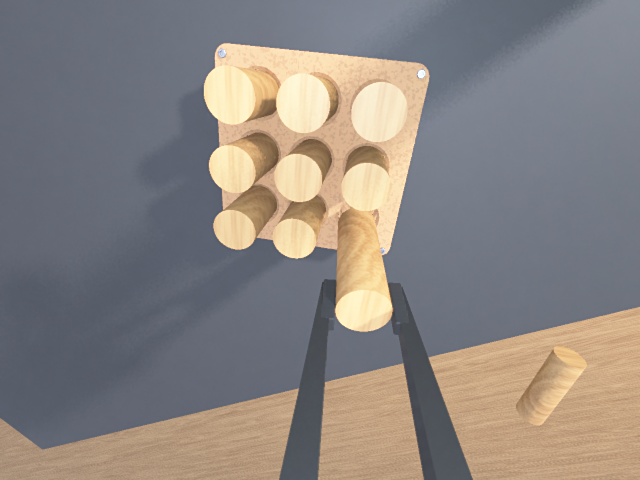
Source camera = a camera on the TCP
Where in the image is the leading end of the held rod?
(356, 224)
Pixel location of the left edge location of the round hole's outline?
(338, 217)
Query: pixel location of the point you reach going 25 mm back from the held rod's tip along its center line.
(357, 242)
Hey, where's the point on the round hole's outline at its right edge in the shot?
(376, 218)
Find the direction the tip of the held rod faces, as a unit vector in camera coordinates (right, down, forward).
[0.06, -0.52, 0.85]
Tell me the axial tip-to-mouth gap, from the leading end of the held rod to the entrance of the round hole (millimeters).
6.0
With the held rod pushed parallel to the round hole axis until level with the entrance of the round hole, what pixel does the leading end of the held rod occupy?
(356, 221)
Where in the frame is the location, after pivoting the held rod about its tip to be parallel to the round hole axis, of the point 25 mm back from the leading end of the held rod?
(355, 239)
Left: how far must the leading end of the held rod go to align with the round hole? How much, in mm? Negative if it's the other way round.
-0.4
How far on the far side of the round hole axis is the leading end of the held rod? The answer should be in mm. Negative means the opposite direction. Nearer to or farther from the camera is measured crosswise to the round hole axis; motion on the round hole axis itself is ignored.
+2.6
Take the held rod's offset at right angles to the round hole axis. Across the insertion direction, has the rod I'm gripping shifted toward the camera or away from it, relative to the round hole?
It has shifted away from the camera.
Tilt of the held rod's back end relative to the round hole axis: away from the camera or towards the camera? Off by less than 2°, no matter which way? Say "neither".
Away
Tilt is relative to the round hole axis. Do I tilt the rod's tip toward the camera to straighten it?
No.
